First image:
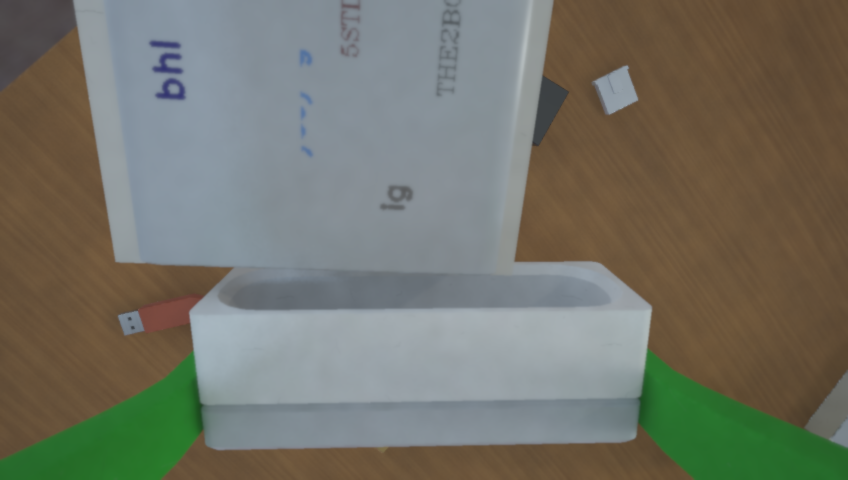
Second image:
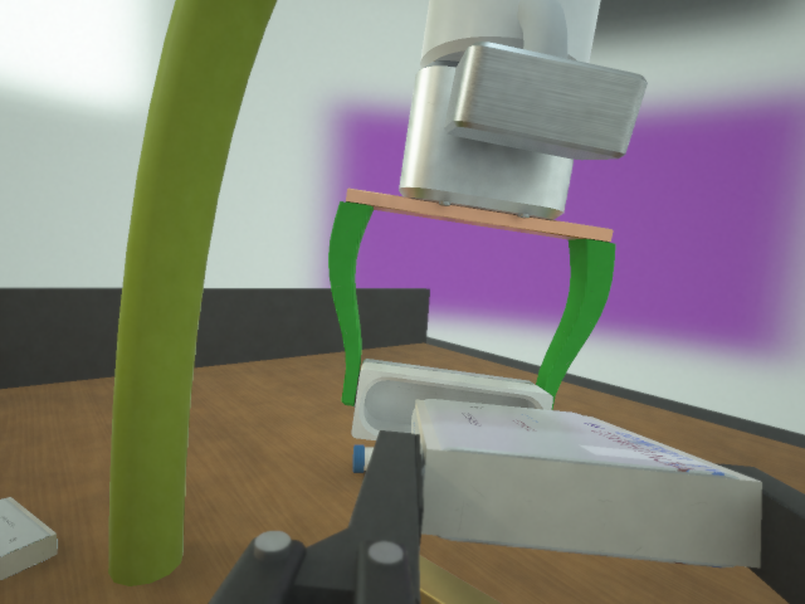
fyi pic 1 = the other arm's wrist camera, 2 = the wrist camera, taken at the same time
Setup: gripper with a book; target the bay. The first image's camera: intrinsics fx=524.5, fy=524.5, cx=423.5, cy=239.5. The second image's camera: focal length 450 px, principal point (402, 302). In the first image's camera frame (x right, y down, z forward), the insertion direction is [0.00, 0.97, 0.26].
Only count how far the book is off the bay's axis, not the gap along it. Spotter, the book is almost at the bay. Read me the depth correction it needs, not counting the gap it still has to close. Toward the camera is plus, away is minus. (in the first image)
+2 mm
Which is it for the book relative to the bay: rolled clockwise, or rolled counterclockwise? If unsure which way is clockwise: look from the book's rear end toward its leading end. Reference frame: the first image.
counterclockwise
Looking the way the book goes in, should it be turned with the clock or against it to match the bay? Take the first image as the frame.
With it
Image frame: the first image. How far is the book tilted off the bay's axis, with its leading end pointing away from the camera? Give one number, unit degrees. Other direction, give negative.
7
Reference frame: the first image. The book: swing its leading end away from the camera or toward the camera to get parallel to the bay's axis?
toward
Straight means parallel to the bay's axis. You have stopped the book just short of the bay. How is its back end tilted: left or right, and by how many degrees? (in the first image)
Right, 3°
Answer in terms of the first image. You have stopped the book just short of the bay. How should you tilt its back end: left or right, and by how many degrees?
Left, 3°
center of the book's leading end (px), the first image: (328, 250)
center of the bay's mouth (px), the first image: (421, 284)
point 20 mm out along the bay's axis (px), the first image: (421, 188)
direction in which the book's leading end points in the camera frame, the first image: [-0.07, 0.92, 0.37]
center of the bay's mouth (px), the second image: (453, 415)
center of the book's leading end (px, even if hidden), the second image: (500, 429)
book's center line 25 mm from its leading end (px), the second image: (515, 442)
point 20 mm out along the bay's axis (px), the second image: (461, 431)
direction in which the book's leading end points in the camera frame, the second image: [0.00, 0.09, 1.00]
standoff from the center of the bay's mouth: 7 mm
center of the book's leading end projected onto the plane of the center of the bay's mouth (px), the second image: (496, 424)
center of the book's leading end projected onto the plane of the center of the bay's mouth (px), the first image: (329, 283)
